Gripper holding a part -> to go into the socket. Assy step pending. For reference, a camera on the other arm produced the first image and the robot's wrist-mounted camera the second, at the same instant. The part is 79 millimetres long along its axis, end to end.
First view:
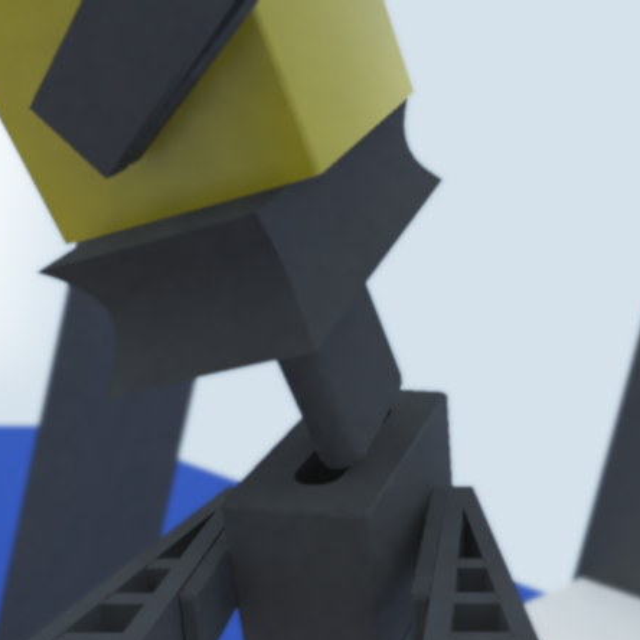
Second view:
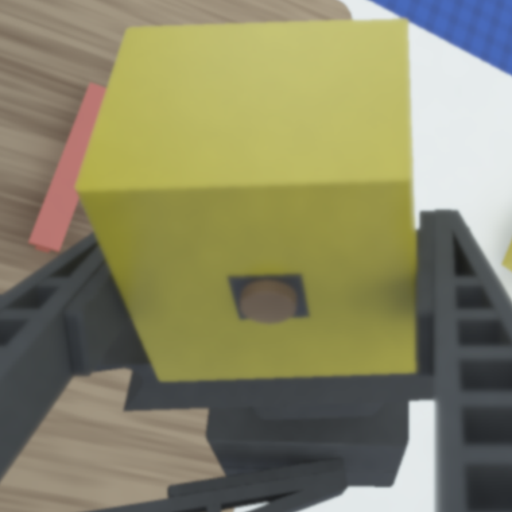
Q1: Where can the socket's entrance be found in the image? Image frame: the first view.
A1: [345, 440]
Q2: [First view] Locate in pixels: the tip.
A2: [366, 421]
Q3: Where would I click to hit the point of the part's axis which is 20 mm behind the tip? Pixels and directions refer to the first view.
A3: [311, 287]
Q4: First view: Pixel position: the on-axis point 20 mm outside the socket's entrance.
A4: [330, 299]
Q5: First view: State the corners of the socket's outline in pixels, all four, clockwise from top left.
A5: [355, 402], [396, 405], [334, 486], [286, 482]
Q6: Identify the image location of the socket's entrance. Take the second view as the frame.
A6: [311, 393]
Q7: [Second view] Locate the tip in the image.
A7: [318, 404]
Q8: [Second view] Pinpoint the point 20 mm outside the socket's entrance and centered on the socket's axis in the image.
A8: [309, 363]
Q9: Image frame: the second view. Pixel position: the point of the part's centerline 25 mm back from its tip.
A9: [303, 332]
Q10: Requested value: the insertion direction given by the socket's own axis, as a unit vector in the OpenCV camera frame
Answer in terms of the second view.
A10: [-0.09, 0.51, 0.86]
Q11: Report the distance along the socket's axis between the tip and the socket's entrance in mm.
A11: 2.4 mm
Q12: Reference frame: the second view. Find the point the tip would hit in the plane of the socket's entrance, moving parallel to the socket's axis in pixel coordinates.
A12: [318, 407]
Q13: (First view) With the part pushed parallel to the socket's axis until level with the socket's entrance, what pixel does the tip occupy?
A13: [368, 437]
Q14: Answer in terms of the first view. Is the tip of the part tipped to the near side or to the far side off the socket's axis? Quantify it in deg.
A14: 0°
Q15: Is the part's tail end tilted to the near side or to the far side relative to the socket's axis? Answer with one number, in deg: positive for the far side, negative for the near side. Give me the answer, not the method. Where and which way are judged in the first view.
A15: 0
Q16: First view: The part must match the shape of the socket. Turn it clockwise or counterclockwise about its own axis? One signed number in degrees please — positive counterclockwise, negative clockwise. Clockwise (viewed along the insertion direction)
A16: -2
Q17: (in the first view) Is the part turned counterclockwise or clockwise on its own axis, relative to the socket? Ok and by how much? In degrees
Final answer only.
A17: 2° counterclockwise
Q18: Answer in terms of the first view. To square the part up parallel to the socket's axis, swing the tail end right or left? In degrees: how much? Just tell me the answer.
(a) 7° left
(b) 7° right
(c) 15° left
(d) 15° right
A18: d
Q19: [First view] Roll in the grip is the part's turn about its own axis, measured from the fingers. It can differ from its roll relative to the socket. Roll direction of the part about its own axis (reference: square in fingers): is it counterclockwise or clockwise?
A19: counterclockwise
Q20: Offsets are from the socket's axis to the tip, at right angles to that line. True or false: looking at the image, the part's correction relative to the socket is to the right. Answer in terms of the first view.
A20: False
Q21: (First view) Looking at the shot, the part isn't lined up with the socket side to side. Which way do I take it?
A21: Left
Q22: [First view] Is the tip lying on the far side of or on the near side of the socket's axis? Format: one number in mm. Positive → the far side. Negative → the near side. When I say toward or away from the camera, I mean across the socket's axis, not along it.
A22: 0.5
